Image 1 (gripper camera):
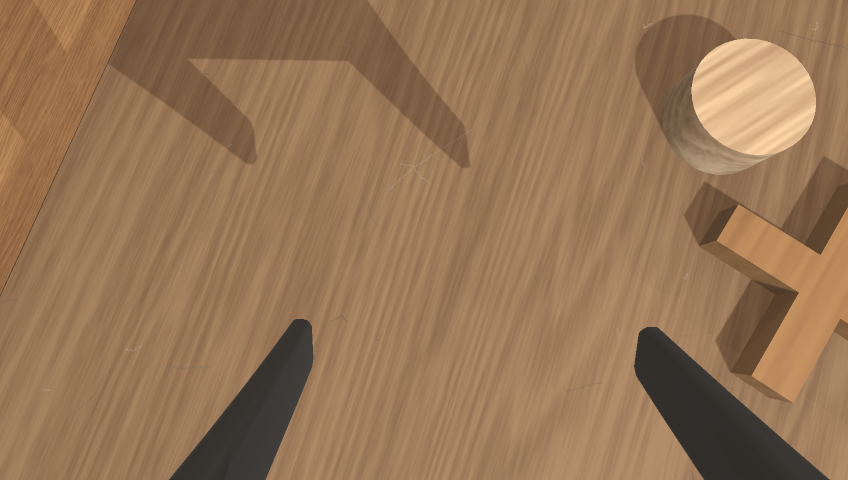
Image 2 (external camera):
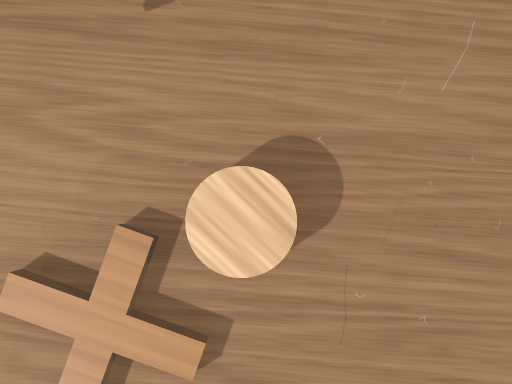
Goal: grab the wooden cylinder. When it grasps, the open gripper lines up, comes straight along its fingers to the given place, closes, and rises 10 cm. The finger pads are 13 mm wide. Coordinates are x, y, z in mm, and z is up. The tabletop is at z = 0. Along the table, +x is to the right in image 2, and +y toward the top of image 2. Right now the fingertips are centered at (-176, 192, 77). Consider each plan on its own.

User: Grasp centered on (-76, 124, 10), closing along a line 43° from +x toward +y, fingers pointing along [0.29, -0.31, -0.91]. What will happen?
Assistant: A finger hits the cross-shaped piece on the way in.

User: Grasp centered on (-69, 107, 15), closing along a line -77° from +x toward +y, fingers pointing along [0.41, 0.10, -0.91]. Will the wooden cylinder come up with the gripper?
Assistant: Yes.

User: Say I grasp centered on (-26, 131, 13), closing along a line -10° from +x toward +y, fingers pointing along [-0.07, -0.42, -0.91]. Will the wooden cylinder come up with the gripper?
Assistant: No

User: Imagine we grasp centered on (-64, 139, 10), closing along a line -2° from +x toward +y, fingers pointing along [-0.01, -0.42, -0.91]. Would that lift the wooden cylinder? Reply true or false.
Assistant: false

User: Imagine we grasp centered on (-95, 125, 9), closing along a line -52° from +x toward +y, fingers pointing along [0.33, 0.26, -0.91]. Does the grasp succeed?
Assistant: No

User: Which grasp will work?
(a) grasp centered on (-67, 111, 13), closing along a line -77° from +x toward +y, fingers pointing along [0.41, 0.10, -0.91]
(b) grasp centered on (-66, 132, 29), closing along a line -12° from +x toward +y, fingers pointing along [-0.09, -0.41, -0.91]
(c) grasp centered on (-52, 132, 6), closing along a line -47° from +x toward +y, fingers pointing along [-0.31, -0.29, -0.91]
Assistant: (a)

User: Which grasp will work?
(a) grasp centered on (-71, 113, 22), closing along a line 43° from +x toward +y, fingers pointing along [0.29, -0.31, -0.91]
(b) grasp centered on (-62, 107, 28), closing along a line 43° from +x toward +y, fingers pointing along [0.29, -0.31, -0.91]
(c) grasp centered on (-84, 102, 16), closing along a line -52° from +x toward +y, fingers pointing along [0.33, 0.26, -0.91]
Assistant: (a)

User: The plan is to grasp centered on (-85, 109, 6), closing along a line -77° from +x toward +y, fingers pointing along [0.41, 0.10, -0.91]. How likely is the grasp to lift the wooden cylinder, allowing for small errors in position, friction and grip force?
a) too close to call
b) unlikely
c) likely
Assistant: a

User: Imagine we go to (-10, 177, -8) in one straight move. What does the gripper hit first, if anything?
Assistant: The table
